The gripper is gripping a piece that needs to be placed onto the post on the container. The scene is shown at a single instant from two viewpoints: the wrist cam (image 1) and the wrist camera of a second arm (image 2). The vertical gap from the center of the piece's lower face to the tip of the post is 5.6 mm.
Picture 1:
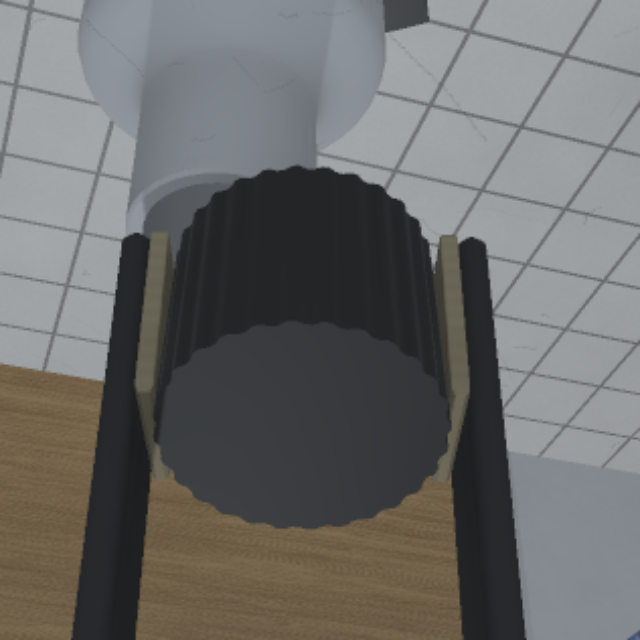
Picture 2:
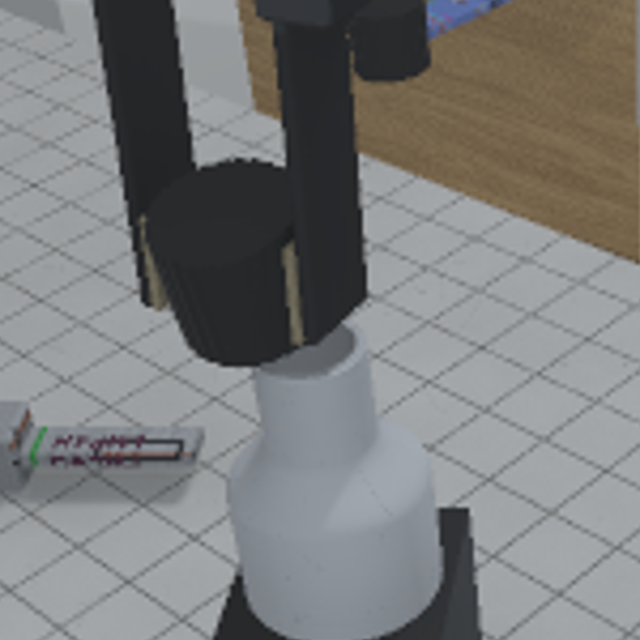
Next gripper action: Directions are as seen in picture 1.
Swing the piece's tail end 11° farther from the camera, pivoting on its leading end. Shift the piece 9 mm left and 1 mm farther from the camera. Then guide it straight on.
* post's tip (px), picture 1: (221, 236)
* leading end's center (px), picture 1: (304, 270)
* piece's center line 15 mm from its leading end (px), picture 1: (302, 367)
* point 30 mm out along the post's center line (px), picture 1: (206, 474)
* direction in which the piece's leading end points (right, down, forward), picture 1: [0.00, -0.59, 0.81]
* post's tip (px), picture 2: (307, 345)
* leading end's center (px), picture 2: (256, 312)
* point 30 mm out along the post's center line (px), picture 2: (283, 197)
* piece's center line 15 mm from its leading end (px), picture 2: (235, 249)
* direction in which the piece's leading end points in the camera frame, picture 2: [0.19, 0.63, 0.75]
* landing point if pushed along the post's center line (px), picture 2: (261, 338)
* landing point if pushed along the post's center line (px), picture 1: (304, 231)
